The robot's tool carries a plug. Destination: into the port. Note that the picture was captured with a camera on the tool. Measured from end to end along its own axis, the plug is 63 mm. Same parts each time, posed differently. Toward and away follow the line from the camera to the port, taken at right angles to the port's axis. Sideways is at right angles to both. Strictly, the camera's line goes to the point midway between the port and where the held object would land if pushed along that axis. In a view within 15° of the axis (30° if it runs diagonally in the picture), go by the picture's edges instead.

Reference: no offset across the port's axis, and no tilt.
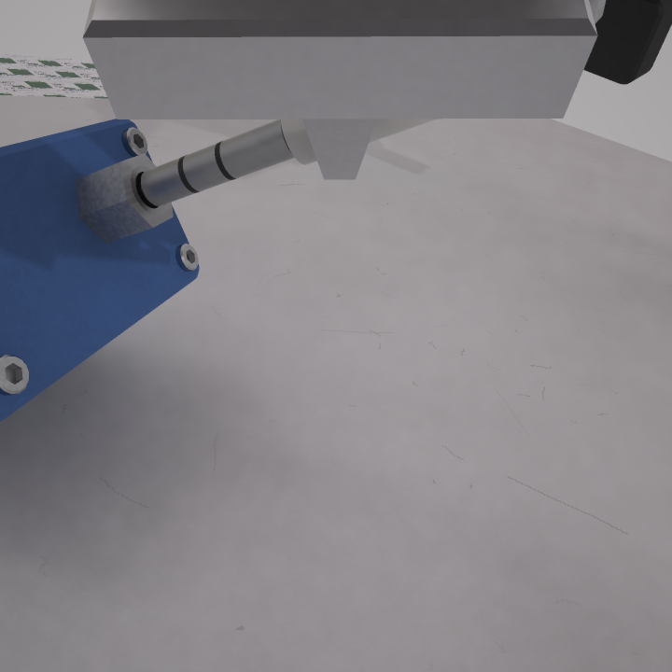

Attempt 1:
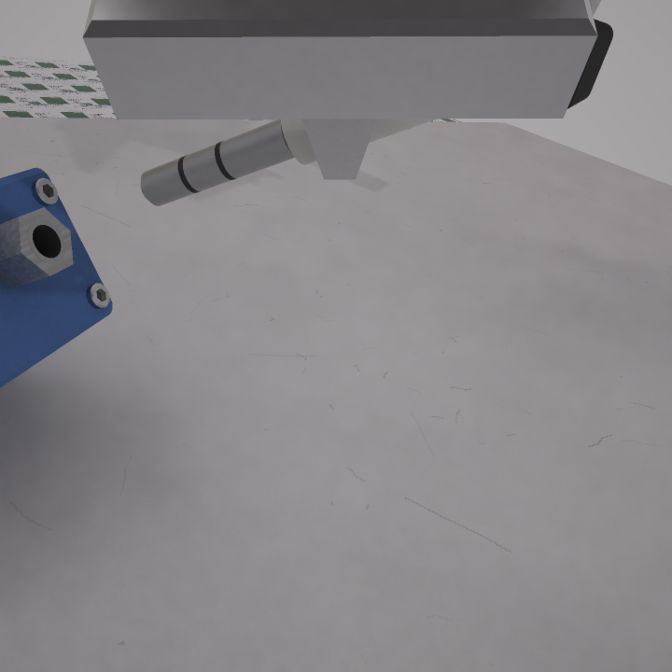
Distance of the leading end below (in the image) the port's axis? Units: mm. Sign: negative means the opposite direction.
-2.3

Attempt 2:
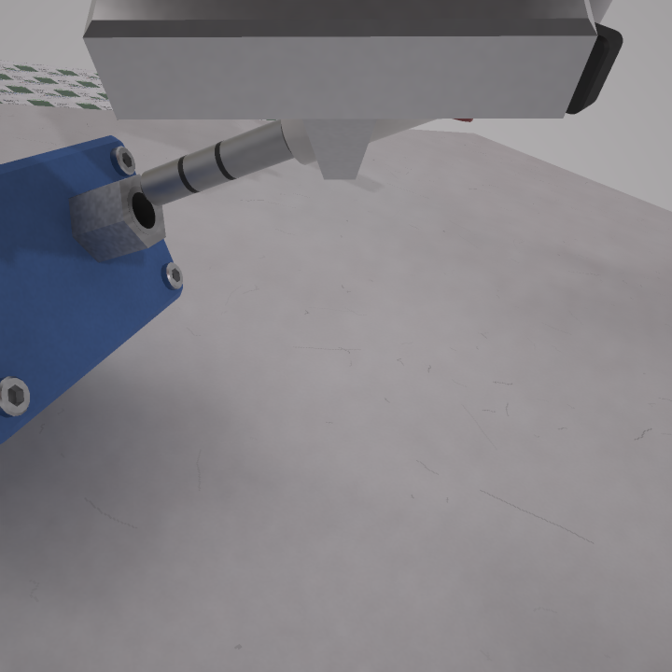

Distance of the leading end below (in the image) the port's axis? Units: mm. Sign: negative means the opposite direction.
-3.0

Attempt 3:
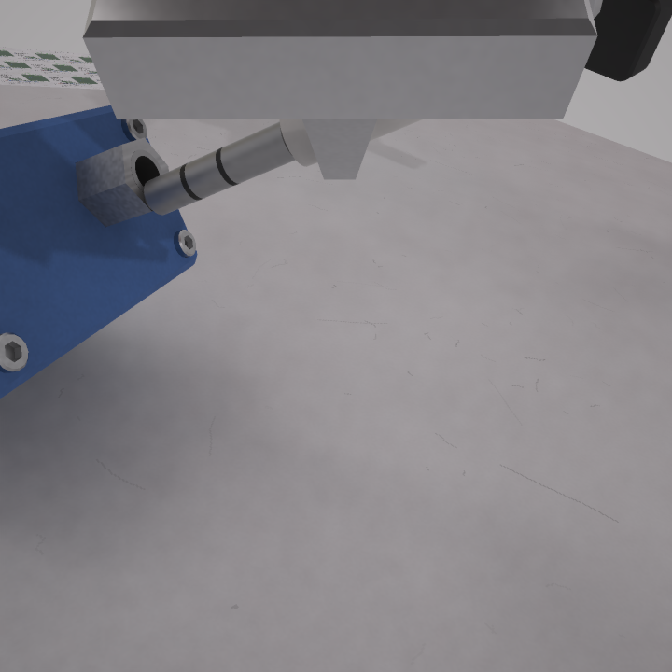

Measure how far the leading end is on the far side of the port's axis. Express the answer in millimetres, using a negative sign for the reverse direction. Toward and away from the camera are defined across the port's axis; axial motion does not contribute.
-2.0

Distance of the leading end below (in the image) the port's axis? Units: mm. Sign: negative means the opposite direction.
4.3
